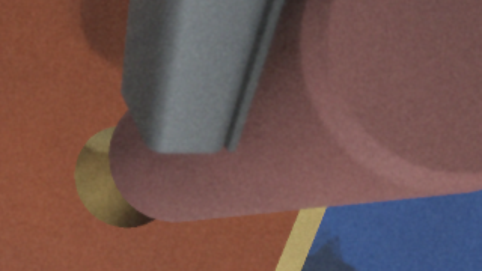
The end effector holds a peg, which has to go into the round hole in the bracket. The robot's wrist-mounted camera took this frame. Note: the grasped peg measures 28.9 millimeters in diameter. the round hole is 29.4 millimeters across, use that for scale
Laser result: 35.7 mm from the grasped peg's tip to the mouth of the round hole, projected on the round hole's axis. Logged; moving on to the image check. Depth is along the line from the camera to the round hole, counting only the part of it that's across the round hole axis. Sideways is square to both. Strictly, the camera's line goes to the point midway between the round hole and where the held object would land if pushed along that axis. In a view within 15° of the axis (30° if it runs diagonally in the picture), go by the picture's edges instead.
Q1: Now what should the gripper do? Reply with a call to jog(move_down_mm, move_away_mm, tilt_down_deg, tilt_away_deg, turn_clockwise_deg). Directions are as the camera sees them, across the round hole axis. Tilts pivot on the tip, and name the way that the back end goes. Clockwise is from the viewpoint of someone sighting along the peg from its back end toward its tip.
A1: jog(0.0, 0.0, 0, 0, 0)
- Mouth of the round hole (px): x=127, y=175
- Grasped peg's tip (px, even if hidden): x=171, y=157
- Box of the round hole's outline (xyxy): [74, 123, 179, 227]
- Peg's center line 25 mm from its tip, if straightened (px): x=219, y=138
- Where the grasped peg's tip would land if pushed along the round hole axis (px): x=127, y=175
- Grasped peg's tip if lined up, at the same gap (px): x=171, y=157
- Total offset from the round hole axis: 0 mm
